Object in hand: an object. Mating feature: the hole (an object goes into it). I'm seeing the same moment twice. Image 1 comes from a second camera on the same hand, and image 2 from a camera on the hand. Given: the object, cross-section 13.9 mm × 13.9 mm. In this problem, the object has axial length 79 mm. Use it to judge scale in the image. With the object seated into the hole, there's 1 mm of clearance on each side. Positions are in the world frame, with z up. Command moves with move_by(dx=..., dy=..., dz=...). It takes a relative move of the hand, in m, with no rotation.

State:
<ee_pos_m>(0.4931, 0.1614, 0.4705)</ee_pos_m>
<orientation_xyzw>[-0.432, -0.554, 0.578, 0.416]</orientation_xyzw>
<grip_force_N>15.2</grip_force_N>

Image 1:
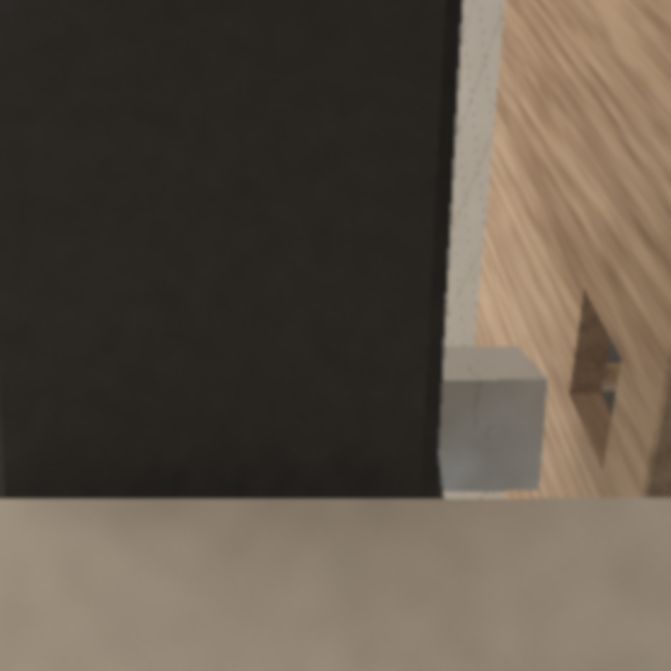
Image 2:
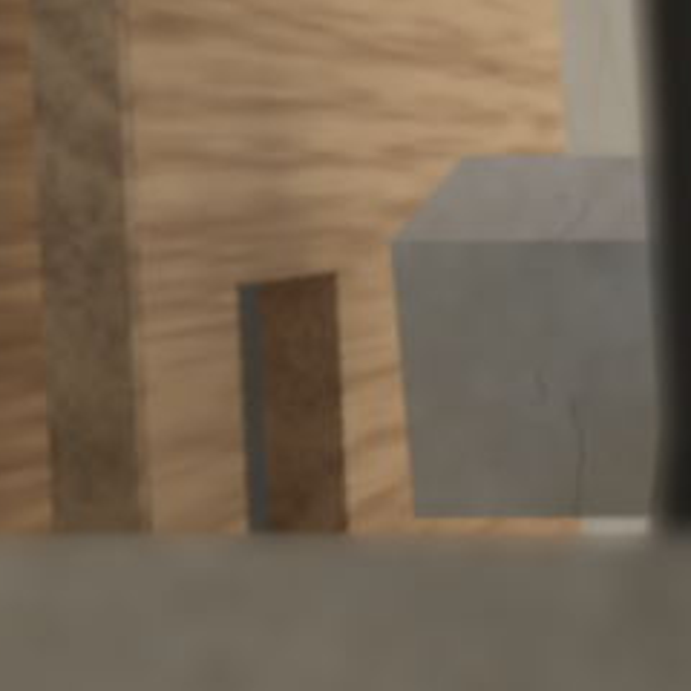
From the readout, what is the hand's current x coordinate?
0.4931 m
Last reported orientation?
[-0.432, -0.554, 0.578, 0.416]
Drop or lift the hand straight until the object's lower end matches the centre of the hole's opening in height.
move_by(dx=0.0000, dy=0.0000, dz=-0.0074)
